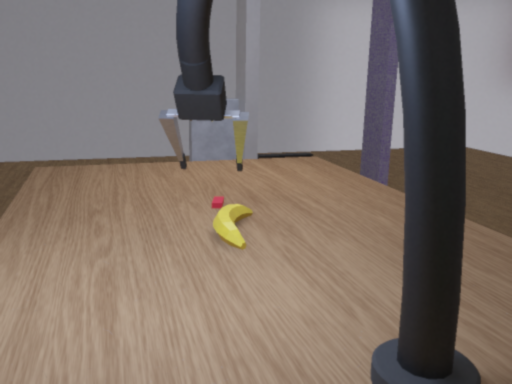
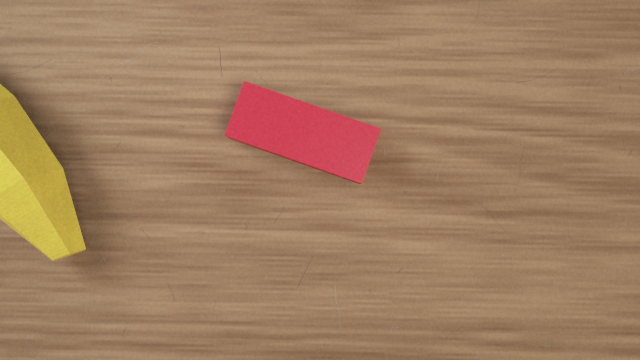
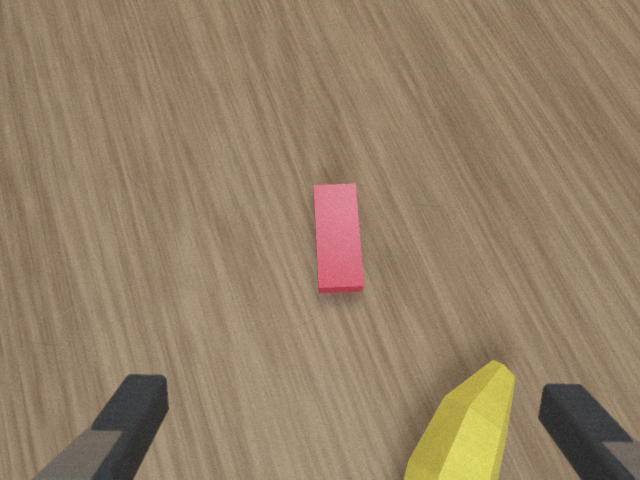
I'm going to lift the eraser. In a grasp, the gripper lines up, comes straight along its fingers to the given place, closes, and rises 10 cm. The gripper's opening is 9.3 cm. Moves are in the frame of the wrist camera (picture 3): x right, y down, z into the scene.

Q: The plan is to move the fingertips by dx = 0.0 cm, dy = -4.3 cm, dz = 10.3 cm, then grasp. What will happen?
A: It's held firmly, and lifts cleanly.

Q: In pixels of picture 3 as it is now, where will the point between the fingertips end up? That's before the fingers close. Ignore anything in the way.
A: [338, 232]

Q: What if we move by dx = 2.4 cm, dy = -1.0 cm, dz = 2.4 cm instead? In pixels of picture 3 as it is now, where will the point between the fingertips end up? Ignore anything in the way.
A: [426, 336]

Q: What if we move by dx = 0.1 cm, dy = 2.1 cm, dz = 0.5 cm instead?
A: [357, 472]

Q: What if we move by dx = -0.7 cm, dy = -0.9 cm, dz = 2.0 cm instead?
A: [325, 345]

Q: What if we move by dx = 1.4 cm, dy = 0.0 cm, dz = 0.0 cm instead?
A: [410, 397]

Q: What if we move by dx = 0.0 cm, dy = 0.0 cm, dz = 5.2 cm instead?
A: [343, 348]

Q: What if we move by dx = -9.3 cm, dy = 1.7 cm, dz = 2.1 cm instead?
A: [35, 429]

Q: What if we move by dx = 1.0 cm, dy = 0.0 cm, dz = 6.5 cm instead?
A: [368, 341]
